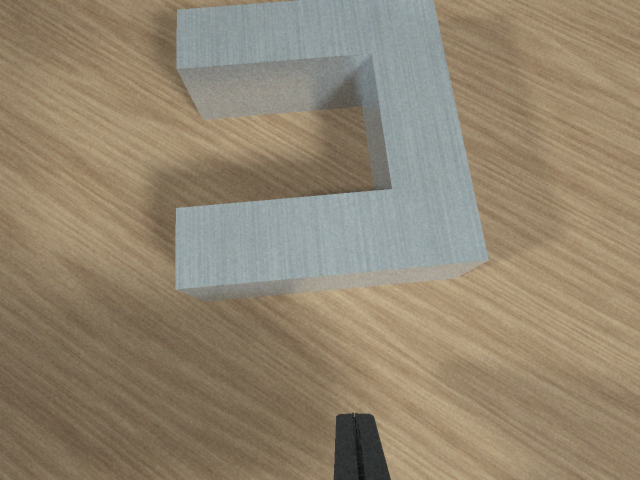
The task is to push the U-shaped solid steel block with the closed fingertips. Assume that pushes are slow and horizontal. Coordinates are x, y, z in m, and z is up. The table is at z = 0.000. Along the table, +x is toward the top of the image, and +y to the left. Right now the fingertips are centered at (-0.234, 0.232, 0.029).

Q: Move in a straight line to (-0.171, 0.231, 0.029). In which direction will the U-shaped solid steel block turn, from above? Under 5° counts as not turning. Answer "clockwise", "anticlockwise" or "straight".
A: straight

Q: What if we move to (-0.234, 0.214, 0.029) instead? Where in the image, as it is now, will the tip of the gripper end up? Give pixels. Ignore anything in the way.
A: (413, 418)

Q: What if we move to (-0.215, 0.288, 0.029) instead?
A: (177, 354)

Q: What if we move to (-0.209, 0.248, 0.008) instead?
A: (307, 336)

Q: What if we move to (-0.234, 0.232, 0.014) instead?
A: (350, 411)
